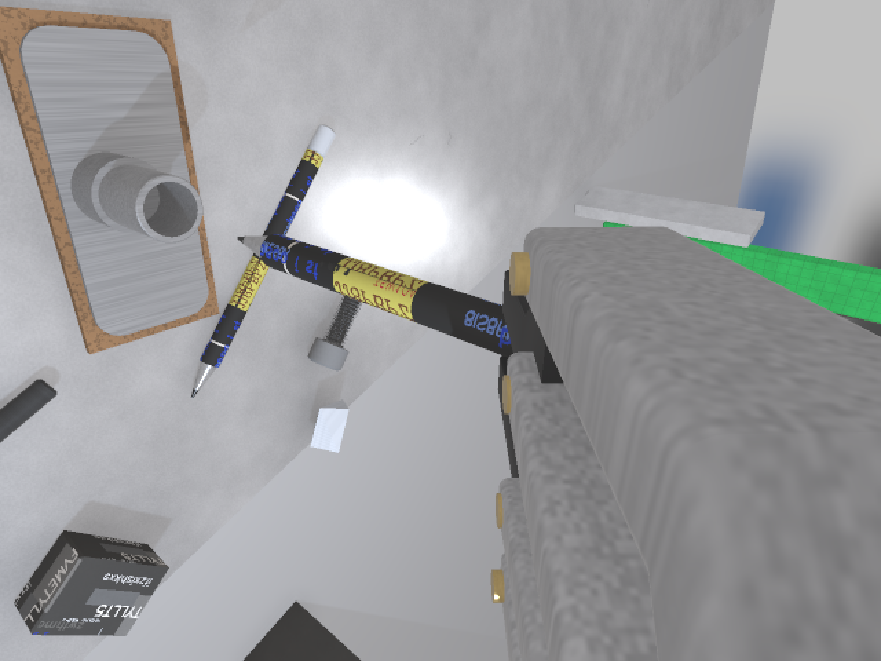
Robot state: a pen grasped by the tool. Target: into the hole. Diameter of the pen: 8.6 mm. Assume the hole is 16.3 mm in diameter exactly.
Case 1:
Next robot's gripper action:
It's lined up and straight, so push it straight in.
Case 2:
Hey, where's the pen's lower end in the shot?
(238, 238)
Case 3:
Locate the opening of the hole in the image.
(171, 209)
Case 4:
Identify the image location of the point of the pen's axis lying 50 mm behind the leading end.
(367, 283)
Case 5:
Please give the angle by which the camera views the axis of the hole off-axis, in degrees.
27°
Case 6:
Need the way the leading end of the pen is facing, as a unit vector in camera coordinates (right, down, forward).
[-0.77, -0.30, 0.57]
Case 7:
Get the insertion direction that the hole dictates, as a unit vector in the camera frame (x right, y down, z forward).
[-0.77, -0.30, 0.57]
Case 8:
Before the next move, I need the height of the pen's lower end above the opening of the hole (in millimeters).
32.4 mm
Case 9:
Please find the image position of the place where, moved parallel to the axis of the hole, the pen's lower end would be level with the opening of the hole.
(178, 217)
